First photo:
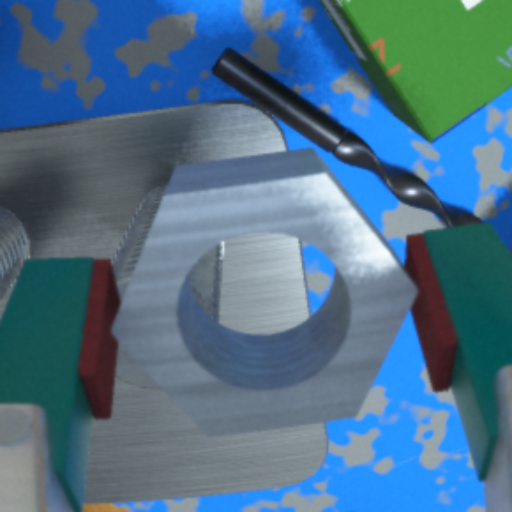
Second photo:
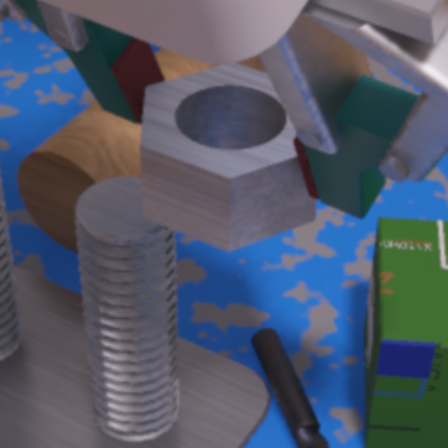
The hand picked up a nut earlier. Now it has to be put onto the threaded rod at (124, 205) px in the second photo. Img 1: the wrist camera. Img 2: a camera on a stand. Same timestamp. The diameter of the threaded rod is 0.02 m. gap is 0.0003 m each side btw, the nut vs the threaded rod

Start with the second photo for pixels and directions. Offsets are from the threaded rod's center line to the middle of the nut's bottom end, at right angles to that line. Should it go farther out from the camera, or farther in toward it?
Farther out from the camera, 1 mm.
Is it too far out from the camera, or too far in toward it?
Too far in toward the camera, 1 mm.
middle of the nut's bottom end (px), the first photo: (260, 267)
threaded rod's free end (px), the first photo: (151, 334)
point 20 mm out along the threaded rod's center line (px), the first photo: (134, 399)
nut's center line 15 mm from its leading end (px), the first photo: (263, 308)
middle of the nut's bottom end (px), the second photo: (229, 190)
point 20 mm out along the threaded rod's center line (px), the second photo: (119, 120)
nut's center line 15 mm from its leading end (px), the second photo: (230, 125)
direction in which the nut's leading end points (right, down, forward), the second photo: [-0.03, 0.73, 0.68]
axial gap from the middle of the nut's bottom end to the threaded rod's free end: 4 mm
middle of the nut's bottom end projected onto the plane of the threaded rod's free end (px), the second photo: (229, 207)
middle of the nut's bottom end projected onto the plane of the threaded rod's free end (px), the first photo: (260, 257)
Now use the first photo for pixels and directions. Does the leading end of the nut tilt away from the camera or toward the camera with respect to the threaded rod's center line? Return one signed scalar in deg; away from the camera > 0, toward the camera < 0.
0
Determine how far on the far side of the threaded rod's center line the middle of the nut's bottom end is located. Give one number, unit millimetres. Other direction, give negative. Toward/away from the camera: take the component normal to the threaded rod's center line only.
-14
